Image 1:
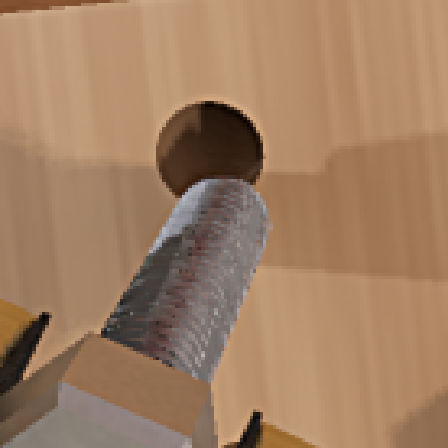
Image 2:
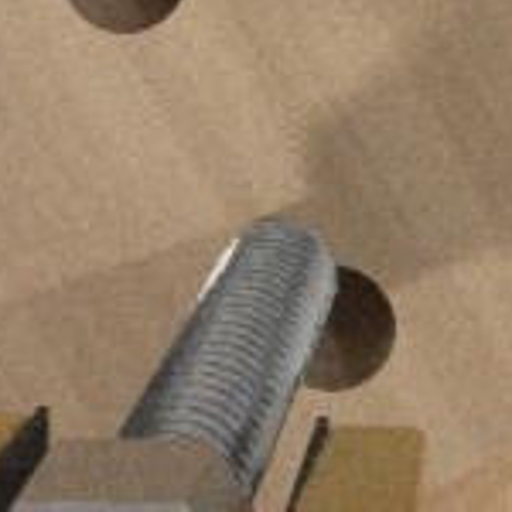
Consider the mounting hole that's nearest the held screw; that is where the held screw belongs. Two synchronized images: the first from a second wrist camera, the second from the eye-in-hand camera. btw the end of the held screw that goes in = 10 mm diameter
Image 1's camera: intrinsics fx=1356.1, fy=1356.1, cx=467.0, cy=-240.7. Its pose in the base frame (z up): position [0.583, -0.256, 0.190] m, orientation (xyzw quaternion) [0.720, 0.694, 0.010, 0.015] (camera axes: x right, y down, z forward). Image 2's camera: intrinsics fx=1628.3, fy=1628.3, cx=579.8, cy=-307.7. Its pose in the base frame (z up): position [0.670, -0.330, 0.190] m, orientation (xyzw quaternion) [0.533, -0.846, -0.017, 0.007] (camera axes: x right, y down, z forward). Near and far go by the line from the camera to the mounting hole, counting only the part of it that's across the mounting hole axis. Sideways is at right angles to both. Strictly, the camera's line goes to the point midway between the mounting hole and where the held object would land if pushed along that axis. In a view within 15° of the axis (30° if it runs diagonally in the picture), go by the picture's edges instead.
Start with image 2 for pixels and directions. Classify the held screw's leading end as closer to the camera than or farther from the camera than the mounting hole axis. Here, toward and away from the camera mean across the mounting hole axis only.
Closer

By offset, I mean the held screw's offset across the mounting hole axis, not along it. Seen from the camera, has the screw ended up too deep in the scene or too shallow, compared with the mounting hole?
Too shallow

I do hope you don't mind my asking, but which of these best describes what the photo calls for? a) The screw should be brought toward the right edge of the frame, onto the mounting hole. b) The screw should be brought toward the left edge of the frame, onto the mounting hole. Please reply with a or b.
a
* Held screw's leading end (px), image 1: [223, 222]
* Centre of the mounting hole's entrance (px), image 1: [209, 154]
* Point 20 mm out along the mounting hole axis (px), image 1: [164, 229]
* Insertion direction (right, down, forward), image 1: [0.01, -0.04, 1.00]
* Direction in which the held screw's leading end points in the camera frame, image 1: [0.01, -0.04, 1.00]
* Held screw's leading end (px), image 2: [279, 275]
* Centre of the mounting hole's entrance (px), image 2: [331, 328]
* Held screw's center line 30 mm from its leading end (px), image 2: [192, 455]
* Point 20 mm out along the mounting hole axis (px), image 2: [287, 445]
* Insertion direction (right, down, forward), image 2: [0.01, -0.04, 1.00]
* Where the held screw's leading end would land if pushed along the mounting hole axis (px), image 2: [283, 267]
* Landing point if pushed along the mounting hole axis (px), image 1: [226, 216]

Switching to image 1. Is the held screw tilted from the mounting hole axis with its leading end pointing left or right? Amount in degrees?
0 degrees
